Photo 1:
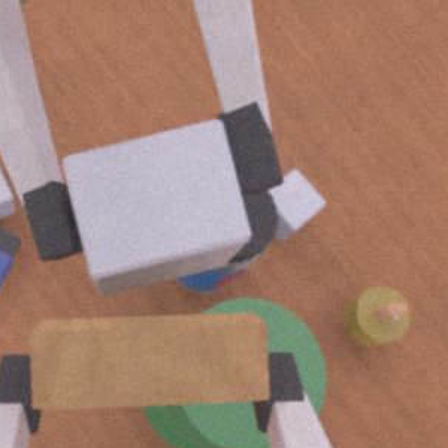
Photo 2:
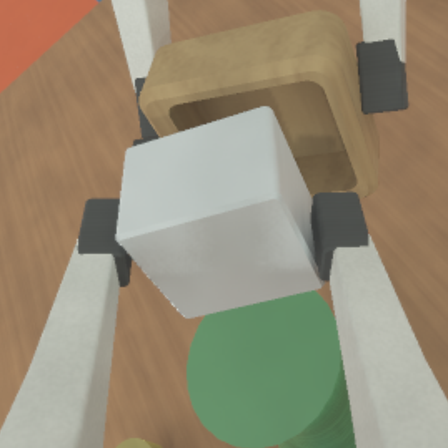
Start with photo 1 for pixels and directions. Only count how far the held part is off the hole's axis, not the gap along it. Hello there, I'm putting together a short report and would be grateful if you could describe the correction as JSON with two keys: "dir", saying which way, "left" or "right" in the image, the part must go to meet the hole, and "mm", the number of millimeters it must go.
{"dir": "left", "mm": 7}

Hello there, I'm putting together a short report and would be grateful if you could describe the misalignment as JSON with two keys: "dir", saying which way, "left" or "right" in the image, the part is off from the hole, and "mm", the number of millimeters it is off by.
{"dir": "right", "mm": 7}

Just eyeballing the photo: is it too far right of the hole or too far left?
It's too far right.

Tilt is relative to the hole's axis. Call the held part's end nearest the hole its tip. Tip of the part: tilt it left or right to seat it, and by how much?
Left by 12°

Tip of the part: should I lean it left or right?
Left.

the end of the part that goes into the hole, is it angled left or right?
right

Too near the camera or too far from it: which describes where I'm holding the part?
Too near the camera.
